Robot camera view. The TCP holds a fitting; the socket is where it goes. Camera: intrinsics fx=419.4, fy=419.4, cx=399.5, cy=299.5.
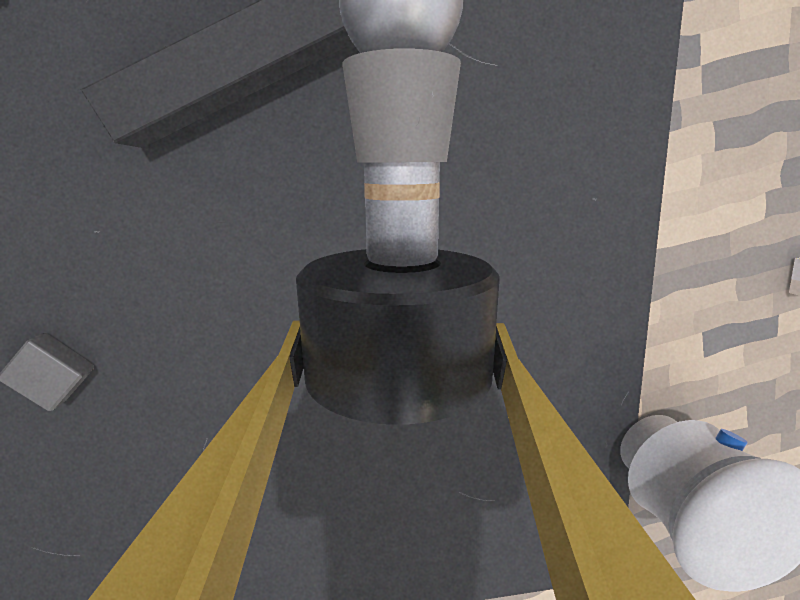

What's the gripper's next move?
It's lined up and straight, so slide it straight in.
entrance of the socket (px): [402, 263]
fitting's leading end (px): [402, 258]
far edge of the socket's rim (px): [402, 255]
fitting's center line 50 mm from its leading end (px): [401, 26]
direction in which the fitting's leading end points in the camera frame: [0.01, 0.95, 0.32]
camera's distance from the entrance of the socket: 10.5 cm
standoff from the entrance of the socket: 1 mm
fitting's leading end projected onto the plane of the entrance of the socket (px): [402, 263]
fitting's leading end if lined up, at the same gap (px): [402, 258]
